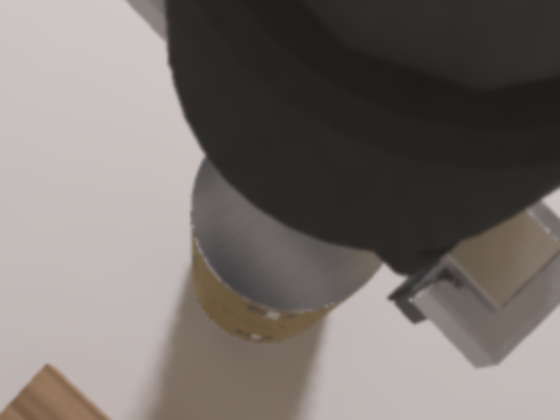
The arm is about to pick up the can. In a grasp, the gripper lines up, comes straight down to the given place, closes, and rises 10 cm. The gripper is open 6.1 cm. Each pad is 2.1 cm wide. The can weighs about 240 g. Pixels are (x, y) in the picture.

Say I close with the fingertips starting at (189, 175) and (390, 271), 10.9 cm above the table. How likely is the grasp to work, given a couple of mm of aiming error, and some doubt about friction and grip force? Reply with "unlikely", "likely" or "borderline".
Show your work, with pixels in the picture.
Way in: clear.
The fingers overlap it by 2.5 cm from their tips.
Width at the pads: 5.2 cm
Once gripped, the pads press on it head-on.
Weight: about 240 g
Center of mass: (276, 244), 0.1 cm horizontally from the middle of where it's gripped
The pads can hold that.
Answer: likely
